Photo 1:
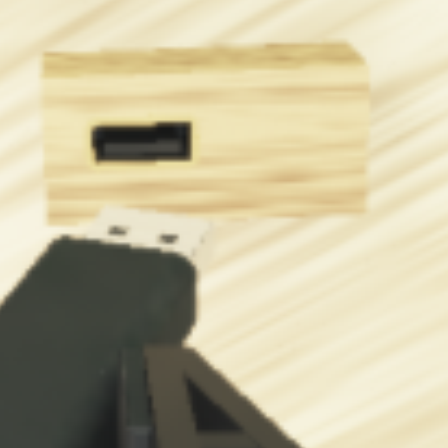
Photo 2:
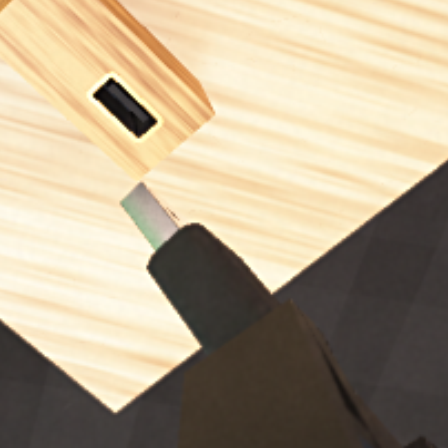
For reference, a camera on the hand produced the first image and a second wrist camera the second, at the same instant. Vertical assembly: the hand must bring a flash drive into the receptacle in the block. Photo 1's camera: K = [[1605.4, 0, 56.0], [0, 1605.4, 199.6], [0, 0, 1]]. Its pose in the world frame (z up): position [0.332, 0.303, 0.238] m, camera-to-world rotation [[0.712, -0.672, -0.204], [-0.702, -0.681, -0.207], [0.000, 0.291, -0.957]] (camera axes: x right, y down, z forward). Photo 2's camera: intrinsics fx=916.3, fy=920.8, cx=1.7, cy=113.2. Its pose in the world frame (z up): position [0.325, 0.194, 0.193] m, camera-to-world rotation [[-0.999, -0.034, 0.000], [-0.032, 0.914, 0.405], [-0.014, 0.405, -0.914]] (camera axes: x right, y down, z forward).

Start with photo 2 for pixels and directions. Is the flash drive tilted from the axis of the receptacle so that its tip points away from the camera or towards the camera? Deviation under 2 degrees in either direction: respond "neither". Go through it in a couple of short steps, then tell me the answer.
Tip at (152, 209)
20 mm back along its center line: (226, 304)
If it were straight, that would be at (174, 290)
The difference has a component of 33.1 px away from the camera
At about 6.64 px/mm, that's 33.1 / 6.64 = 5.0 mm
Its back end leans asin(5.0 / 20) = 14° that way, so its tip points towards the camera
Answer: towards

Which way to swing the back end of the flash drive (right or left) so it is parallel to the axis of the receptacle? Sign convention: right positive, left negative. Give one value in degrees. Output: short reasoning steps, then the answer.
Tip at (152, 209)
20 mm back along its center line: (226, 304)
If it were straight, that would be at (174, 290)
The difference has a component of 47.8 px right
At about 8.1 px/mm, that's 47.8 / 8.1 = 5.9 mm
Its back end leans asin(5.9 / 20) = 17° that way, so its tip points left
Answer: -17
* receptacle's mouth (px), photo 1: (142, 142)
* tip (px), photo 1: (159, 230)
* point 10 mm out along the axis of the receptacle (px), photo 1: (146, 164)
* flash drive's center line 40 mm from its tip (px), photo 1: (15, 435)
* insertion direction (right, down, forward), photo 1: [0.00, -0.29, 0.96]
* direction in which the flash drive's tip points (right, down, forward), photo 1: [0.36, -0.41, 0.84]
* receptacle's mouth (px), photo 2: (125, 108)
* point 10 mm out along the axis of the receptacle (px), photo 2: (131, 131)
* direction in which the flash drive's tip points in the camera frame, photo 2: [-0.34, -0.52, 0.79]
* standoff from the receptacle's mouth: 36.1 mm
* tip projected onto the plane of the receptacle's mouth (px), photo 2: (124, 108)
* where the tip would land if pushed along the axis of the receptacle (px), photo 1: (142, 142)
